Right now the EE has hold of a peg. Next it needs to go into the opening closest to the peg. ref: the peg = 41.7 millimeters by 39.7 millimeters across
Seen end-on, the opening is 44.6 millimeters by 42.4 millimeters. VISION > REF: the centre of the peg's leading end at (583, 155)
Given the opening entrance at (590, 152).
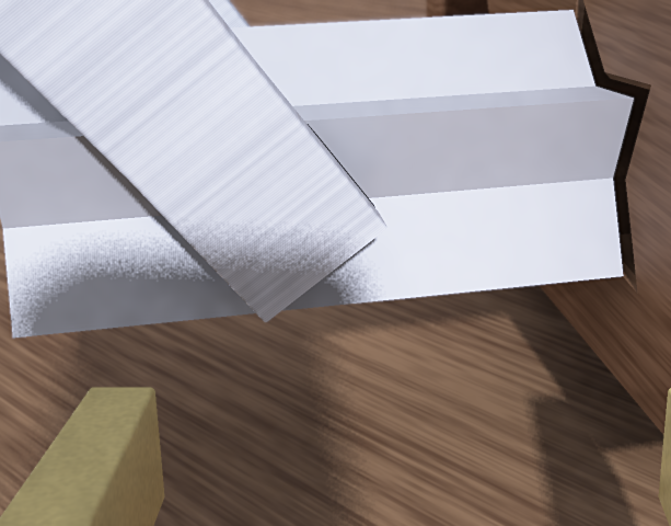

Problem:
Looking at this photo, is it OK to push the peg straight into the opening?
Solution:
Yes. It's lined up and straight, so guide it straight in.
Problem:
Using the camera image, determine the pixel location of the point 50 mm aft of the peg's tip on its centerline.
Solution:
(254, 180)
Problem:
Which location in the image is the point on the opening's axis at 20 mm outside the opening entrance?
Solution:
(463, 162)
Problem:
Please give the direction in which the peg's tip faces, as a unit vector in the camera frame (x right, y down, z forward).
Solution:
[0.98, -0.09, 0.19]
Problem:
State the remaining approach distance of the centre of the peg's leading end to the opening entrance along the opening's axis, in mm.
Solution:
1.1 mm
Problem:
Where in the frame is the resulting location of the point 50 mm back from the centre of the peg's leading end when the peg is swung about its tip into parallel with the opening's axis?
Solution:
(254, 181)
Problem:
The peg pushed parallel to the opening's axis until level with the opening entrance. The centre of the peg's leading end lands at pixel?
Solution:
(590, 154)
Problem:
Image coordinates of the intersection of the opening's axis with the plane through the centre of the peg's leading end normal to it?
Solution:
(583, 153)
